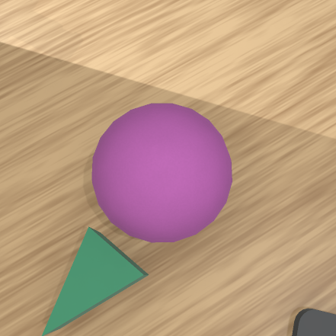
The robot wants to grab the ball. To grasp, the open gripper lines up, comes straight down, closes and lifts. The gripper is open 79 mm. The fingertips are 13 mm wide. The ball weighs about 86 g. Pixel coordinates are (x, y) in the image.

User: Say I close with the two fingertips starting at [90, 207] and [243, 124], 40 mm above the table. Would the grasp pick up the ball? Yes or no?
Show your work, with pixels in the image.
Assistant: Way in: clear.
The fingers overlap it by 25 mm from their tips.
Width at the pads: 63 mm
Once gripped, the pads press on it about 10° from head-on.
Weight: about 86 g
Center of mass: [162, 173], 1 mm horizontally from the middle of where it's gripped
The pads can hold that.
Answer: Yes
